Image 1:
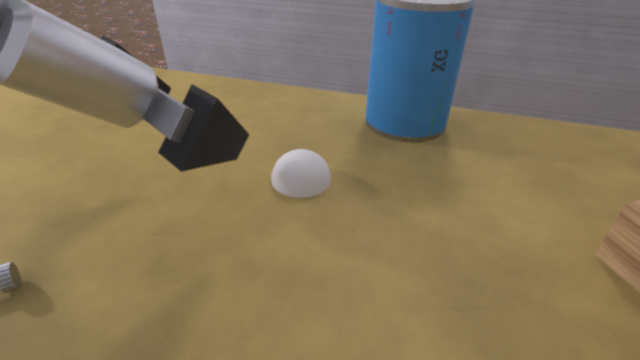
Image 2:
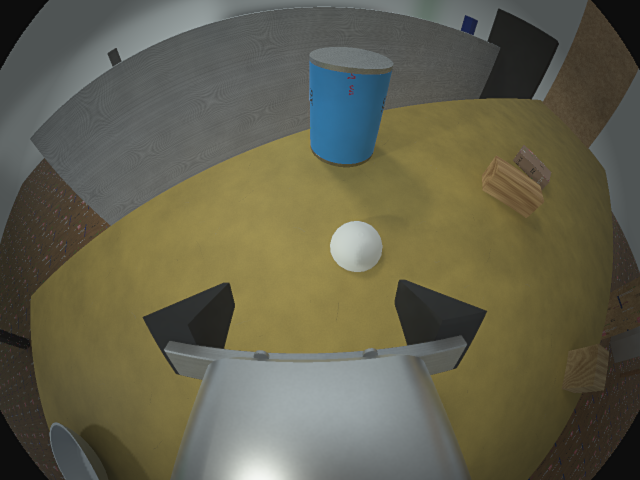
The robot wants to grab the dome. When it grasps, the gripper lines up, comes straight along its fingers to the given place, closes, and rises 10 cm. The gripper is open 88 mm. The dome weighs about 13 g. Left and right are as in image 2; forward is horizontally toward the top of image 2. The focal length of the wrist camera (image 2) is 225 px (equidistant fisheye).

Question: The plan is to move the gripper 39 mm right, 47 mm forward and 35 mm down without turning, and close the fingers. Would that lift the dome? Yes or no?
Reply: No
